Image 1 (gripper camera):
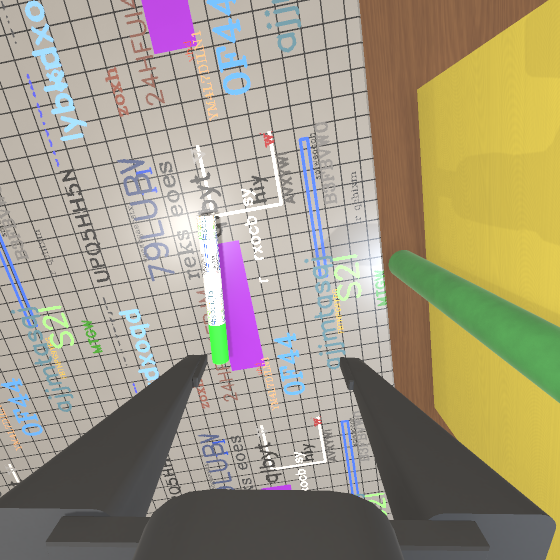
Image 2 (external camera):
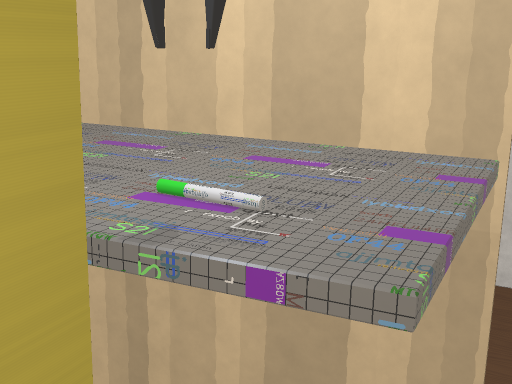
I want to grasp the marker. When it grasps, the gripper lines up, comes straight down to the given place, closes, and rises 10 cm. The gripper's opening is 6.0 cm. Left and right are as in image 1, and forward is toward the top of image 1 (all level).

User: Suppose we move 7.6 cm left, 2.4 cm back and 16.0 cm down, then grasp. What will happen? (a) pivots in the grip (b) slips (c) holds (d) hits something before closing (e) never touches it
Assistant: c

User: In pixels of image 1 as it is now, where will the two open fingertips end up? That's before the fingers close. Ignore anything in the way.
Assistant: [162, 295] and [226, 296]
